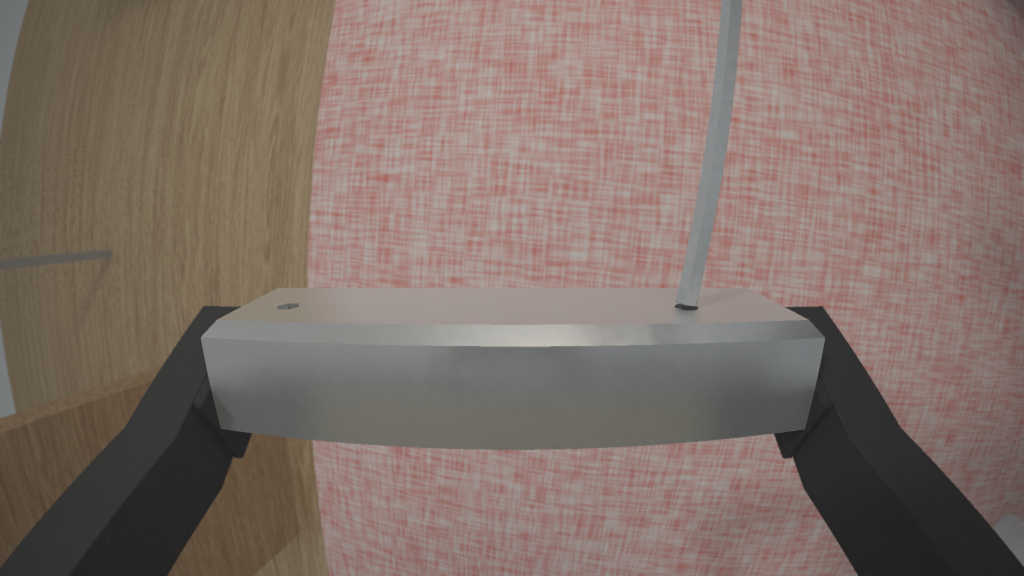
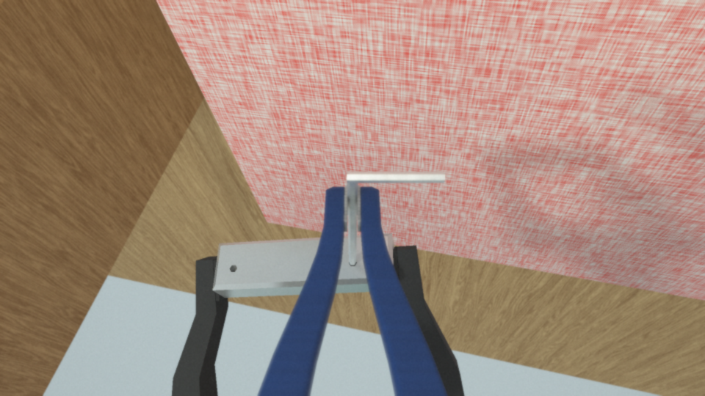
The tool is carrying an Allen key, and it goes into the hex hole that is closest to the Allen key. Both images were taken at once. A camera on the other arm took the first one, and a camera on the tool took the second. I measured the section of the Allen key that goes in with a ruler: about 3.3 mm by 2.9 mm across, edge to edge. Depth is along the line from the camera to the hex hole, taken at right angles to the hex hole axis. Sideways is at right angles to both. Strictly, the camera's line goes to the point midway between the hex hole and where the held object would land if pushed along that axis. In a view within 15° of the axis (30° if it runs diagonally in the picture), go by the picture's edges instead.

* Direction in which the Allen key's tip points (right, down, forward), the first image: [-0.15, 0.96, 0.22]

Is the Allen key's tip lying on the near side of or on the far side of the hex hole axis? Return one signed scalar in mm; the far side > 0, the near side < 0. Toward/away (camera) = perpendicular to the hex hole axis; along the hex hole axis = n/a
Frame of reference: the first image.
0

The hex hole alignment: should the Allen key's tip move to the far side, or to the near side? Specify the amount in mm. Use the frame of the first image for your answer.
0 mm
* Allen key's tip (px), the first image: (685, 304)
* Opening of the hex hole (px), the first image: (686, 307)
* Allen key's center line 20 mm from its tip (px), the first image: (713, 161)
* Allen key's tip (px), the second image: (352, 262)
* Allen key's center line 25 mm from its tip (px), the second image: (352, 241)

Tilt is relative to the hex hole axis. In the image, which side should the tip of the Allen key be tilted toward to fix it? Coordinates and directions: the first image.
Right
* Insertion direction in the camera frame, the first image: [0.00, 0.97, 0.23]

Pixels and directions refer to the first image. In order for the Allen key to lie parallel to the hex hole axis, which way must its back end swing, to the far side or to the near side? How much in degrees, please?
Near side, 4°

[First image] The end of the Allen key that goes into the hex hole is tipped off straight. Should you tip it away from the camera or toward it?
away
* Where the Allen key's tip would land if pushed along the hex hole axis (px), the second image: (352, 262)
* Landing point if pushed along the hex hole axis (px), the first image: (685, 306)
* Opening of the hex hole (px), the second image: (352, 262)
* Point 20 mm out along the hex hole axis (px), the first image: (694, 161)
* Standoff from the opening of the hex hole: 0 mm
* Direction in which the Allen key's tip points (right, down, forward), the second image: [0.00, 0.45, 0.89]
